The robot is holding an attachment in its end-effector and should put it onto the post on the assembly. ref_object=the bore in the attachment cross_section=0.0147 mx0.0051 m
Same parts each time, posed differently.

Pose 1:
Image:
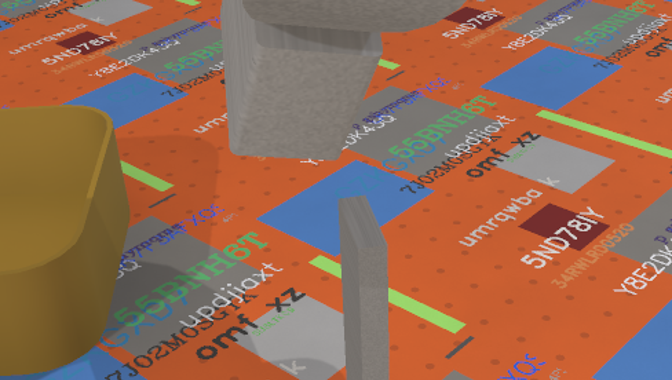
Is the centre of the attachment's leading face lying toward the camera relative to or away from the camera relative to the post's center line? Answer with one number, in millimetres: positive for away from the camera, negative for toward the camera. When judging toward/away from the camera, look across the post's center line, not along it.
-1
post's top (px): [361, 220]

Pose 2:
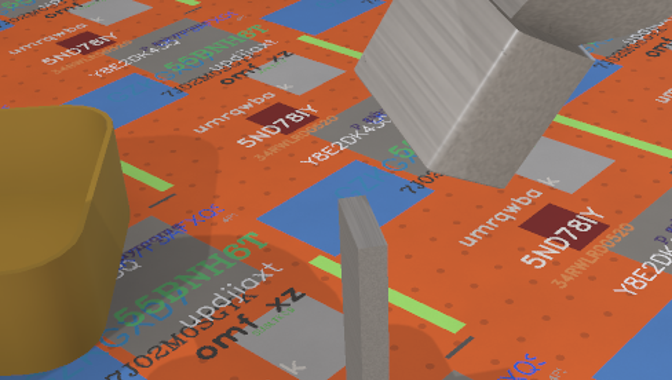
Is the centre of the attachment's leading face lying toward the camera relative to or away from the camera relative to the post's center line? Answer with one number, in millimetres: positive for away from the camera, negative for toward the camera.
0
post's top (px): [361, 220]

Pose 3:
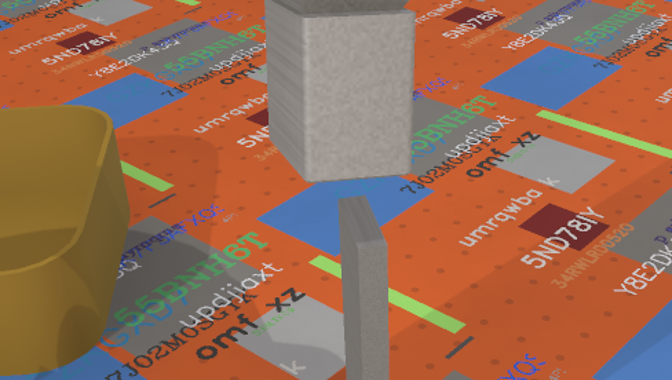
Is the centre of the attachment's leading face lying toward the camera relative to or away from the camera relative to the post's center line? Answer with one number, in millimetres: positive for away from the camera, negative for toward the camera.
-1
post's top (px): [361, 220]

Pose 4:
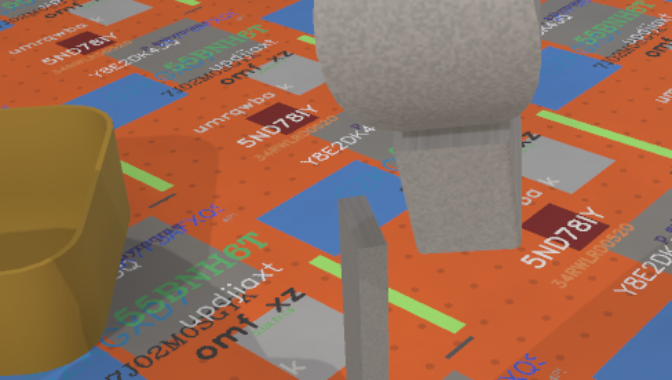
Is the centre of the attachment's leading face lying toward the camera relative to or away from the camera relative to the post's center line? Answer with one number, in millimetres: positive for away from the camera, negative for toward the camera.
2
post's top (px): [361, 220]

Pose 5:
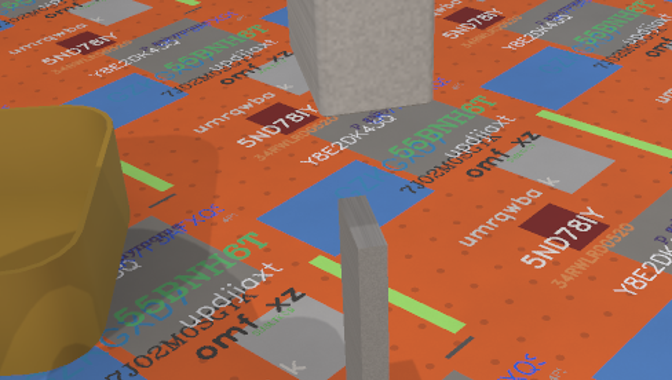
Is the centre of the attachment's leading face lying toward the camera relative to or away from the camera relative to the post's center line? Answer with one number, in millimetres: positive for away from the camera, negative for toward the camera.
0
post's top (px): [361, 220]

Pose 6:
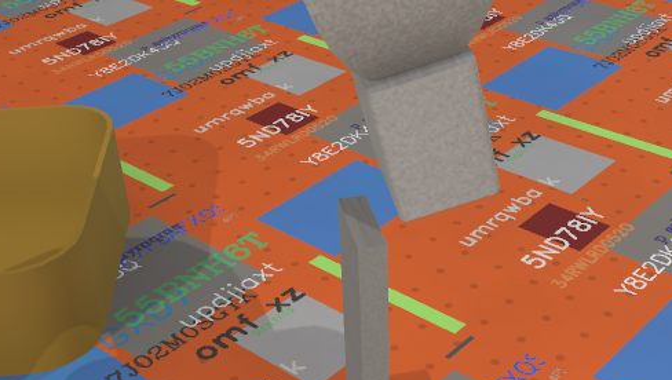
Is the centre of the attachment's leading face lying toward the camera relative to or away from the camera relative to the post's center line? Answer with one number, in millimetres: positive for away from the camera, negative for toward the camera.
6
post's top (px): [361, 220]

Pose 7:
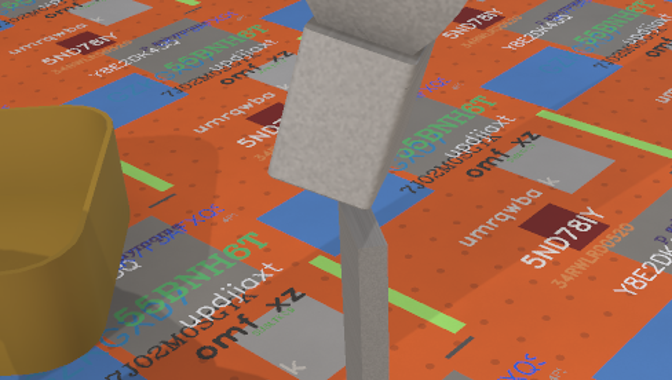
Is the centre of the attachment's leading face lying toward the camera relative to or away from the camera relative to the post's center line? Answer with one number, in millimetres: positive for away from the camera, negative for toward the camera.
0
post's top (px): [361, 220]

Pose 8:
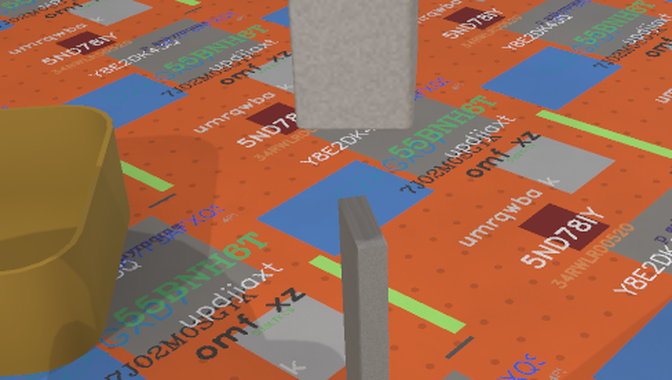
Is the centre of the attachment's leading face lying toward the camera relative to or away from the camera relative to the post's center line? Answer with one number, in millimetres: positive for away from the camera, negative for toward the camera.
-2
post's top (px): [361, 220]
